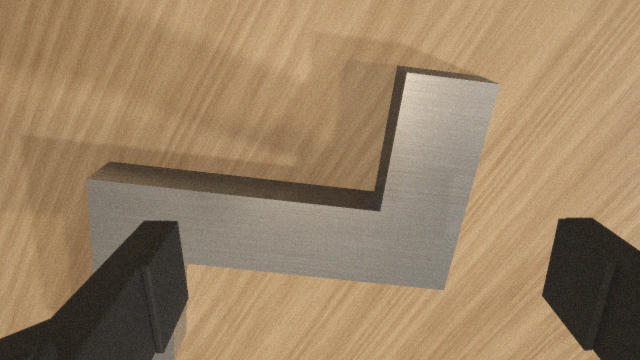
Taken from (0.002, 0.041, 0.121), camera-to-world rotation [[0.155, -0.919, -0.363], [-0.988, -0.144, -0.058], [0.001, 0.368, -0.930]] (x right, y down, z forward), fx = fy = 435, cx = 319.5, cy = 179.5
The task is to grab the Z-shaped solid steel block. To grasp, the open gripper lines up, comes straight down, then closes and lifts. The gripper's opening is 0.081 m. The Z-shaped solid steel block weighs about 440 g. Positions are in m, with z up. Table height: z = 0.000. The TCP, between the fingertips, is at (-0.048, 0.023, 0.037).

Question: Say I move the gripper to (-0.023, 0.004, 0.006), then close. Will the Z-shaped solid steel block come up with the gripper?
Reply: Yes.
